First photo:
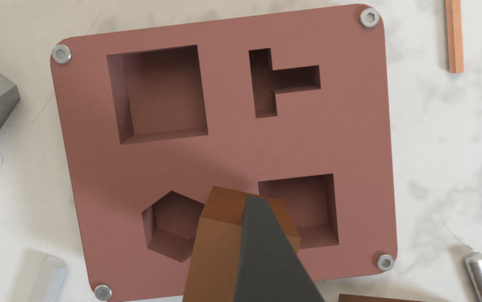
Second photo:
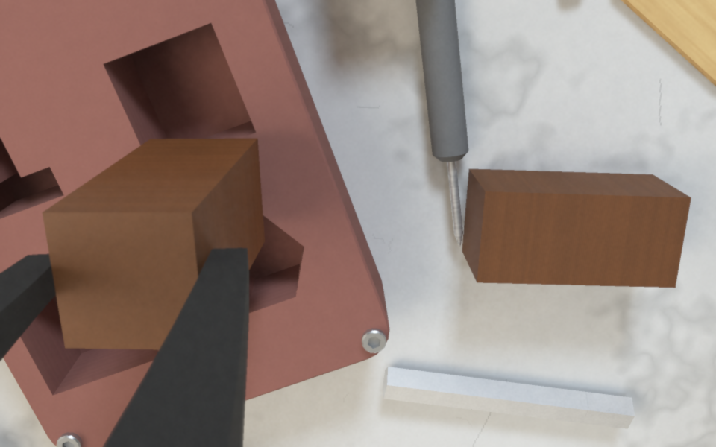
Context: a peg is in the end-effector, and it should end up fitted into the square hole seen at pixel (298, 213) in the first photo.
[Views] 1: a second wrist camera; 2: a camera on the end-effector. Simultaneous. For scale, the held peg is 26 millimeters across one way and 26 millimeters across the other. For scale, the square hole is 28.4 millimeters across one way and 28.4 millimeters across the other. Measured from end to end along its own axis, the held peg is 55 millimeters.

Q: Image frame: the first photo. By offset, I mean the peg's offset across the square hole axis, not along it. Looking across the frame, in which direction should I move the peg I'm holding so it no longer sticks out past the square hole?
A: To the right.
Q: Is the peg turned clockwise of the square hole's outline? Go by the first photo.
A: Yes.
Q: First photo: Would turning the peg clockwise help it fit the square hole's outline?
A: No.
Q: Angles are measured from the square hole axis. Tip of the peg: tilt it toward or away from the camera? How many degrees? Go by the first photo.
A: Toward, 6°
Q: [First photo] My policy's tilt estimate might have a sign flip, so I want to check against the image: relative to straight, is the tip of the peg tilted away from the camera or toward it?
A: The tip is tilted away from the camera.
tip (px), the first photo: x=241, y=228
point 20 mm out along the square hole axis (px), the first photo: x=305, y=231
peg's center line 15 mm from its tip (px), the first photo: x=240, y=238
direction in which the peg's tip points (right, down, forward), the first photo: [0.01, -0.07, 1.00]
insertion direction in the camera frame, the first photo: [0.00, -0.18, 0.98]
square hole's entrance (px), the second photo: x=180, y=98
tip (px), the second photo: x=208, y=190
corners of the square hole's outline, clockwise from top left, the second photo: x=103, y=64, x=211, y=22, x=256, y=132, x=152, y=170
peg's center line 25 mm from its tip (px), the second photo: x=177, y=225
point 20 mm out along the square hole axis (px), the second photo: x=163, y=111
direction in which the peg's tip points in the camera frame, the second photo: [0.08, -0.33, 0.94]
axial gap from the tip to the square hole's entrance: 10.2 mm
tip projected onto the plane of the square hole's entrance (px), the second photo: x=214, y=180
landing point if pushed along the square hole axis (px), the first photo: x=241, y=219
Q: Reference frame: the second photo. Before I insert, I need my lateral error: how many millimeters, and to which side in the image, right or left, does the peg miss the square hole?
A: 7.2 mm, right
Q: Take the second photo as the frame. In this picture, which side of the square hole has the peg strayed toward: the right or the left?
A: It has strayed toward the right.
